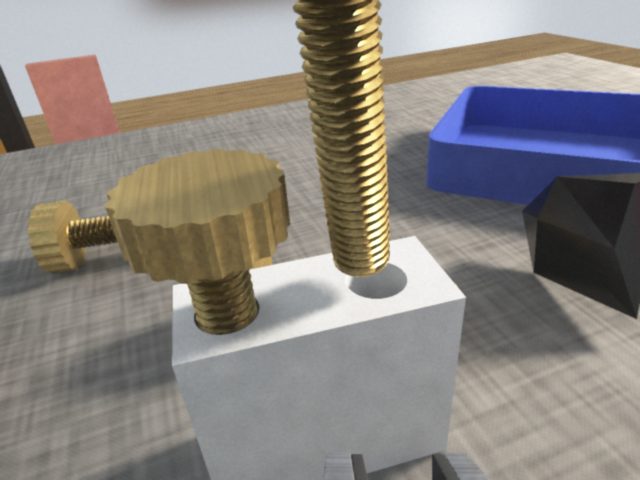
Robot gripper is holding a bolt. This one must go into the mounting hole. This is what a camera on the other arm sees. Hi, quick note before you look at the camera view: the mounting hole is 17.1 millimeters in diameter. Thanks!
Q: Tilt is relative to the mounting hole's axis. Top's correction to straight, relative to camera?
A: 11° away from the camera.

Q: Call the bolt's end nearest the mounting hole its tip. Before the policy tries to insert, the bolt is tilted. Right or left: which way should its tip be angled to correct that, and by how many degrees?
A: Left, 3 degrees

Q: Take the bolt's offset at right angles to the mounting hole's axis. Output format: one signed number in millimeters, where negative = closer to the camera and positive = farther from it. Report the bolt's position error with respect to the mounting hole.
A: 1.1

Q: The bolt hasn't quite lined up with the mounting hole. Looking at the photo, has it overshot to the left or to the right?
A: It has overshot to the left.

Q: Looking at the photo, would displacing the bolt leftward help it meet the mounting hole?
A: No
